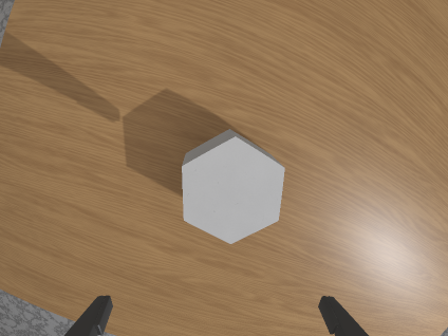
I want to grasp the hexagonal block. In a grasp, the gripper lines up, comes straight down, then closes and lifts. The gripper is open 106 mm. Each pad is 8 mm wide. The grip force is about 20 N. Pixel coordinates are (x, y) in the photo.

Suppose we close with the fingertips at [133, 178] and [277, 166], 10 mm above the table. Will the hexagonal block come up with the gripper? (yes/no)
yes
